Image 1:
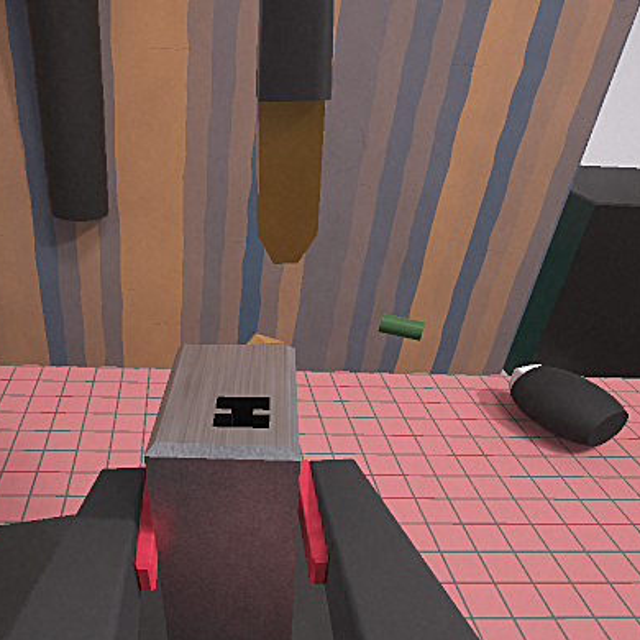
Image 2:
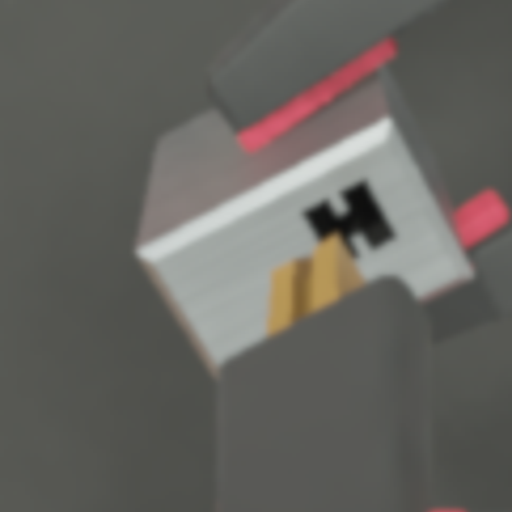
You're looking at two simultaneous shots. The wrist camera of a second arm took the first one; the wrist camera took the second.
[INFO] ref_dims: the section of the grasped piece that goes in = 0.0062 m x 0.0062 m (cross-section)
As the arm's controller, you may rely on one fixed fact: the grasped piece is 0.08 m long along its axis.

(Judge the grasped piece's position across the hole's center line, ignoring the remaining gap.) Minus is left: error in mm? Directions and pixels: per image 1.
5.0 mm
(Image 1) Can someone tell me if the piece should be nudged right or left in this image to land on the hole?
It should be nudged left.
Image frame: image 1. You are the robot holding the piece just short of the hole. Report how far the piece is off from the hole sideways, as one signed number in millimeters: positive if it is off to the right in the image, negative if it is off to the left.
+5.0 mm
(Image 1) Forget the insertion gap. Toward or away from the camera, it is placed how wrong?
Too far away from the camera
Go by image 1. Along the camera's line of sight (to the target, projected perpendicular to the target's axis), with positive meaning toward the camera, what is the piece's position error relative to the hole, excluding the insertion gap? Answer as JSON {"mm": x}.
{"mm": -1.0}
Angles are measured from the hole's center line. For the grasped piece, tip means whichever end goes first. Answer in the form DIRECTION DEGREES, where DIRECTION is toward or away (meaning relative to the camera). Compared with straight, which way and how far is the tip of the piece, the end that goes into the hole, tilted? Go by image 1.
toward 3
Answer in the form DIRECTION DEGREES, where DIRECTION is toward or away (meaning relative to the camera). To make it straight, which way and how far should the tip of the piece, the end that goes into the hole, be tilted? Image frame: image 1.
away 3
